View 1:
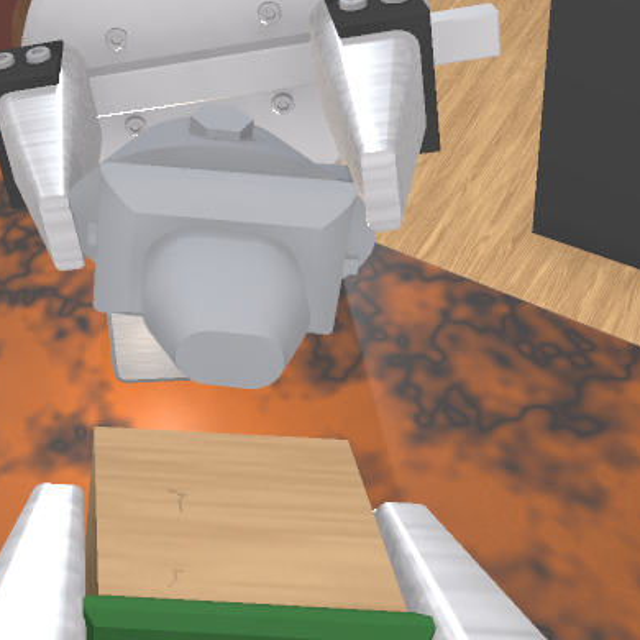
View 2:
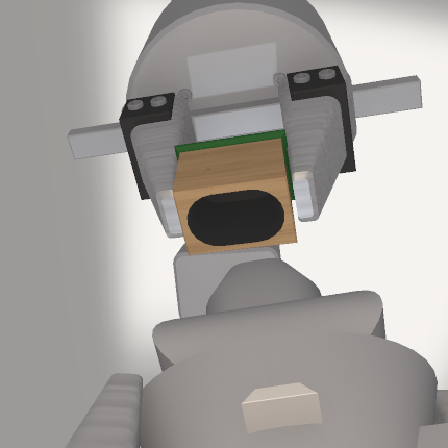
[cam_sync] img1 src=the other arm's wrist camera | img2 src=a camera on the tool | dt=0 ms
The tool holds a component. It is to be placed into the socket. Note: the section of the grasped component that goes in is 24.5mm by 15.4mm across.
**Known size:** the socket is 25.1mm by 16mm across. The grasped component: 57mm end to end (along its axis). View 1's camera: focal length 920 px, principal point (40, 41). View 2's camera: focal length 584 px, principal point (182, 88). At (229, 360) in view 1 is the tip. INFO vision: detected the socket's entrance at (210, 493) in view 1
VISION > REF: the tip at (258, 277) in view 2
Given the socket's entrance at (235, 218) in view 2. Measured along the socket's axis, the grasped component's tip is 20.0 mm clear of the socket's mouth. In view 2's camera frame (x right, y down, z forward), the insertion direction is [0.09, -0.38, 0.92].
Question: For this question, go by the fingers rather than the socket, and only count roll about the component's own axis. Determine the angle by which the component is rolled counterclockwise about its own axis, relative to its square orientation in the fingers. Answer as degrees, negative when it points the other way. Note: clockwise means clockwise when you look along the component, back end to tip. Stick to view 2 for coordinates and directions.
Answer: 14
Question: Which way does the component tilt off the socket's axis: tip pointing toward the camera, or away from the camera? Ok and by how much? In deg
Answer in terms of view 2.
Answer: 1° away
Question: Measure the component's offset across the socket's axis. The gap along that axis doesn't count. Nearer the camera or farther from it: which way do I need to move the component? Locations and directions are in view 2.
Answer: Nearer the camera.
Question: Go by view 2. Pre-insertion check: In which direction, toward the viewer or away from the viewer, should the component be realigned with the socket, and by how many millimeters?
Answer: Toward the viewer, 1.7 mm
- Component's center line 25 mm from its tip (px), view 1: (219, 254)
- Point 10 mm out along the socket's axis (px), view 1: (200, 428)
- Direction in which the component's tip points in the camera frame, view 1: [-0.12, 0.37, -0.92]
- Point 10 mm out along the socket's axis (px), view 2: (235, 242)
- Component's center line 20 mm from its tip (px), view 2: (270, 345)
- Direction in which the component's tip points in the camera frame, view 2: [0.01, -0.36, 0.93]
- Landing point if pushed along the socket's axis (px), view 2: (256, 224)
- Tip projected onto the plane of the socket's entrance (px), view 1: (255, 480)
